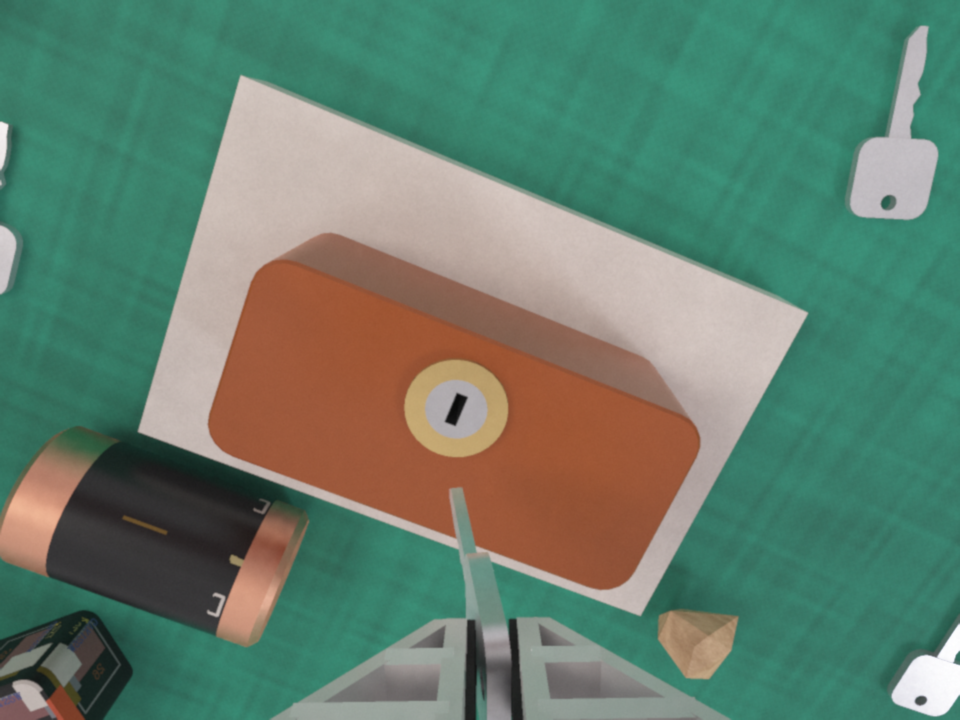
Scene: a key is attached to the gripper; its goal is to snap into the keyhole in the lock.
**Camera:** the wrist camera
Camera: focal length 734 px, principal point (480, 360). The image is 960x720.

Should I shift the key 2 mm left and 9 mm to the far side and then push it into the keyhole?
No. That move goes the wrong way. Swing the key's back end 10 degrees left and 6 degrees to the near side, pivoting on its tip. Twist it 23 degrees clockwise, as seen from its back end. Move the key 2 mm left and 9 mm to the near side. Then slide it straight in.
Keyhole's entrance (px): (456, 409)
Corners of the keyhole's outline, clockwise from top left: (456, 392), (468, 396), (455, 426), (444, 421)
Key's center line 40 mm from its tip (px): (491, 672)
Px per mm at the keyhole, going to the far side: 4.8
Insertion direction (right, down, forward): [0.02, -0.29, 0.96]
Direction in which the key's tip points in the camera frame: [-0.15, -0.41, 0.90]
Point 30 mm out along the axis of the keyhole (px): (446, 478)
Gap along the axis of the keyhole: 17 mm
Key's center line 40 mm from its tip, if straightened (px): (438, 642)
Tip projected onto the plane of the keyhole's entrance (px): (459, 452)
